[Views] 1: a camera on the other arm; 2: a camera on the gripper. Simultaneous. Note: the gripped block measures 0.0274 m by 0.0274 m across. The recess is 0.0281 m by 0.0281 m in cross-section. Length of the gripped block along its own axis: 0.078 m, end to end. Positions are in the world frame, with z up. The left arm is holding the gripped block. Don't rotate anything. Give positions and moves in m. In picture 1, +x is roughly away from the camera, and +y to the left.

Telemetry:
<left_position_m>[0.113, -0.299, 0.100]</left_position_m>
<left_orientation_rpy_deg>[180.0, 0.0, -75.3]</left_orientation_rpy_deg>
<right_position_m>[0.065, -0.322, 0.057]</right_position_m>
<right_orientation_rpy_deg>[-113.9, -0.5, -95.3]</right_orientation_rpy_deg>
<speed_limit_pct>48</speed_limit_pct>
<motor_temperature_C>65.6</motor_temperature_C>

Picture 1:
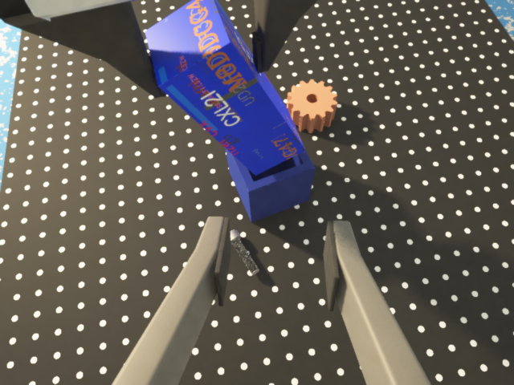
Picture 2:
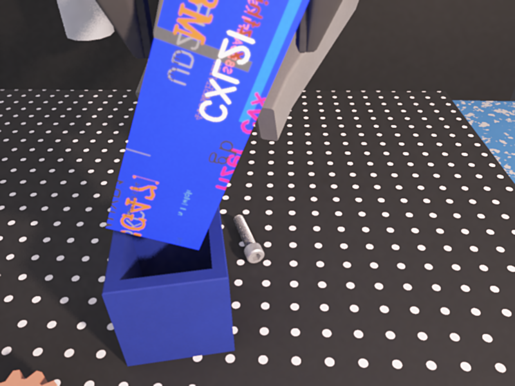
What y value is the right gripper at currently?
-0.322 m
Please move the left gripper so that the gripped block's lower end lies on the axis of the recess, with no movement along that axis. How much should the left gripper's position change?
[0.002, 0.002, 0.000]
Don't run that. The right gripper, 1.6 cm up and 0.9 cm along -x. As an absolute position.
[0.056, -0.322, 0.073]
